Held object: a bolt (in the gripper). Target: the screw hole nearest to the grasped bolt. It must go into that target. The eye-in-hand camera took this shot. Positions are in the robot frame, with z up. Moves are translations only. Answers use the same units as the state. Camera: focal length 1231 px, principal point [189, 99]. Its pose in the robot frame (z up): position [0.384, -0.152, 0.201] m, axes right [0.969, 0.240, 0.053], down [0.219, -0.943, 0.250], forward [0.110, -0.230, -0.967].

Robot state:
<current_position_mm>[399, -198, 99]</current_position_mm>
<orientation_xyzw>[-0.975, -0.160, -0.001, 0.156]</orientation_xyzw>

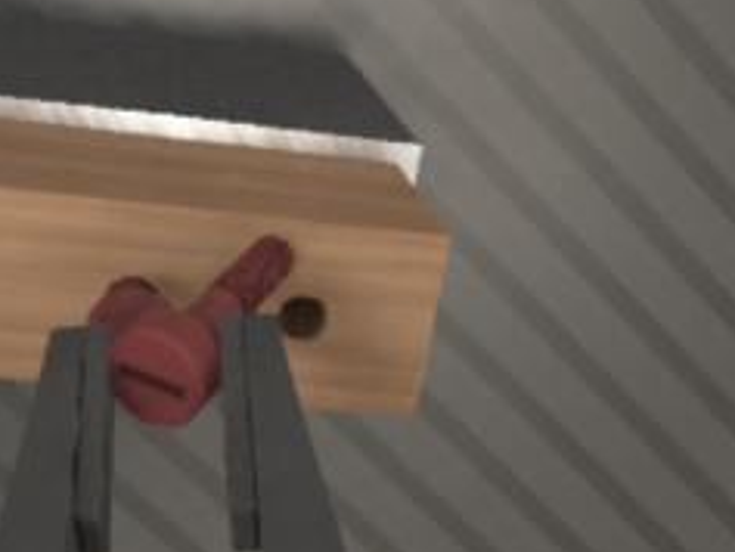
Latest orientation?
[-0.975, -0.160, -0.001, 0.156]
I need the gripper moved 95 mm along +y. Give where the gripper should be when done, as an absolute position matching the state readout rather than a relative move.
[399, -103, 99]
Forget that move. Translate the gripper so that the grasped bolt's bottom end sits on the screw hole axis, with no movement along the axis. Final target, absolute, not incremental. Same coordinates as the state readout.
[404, -205, 99]
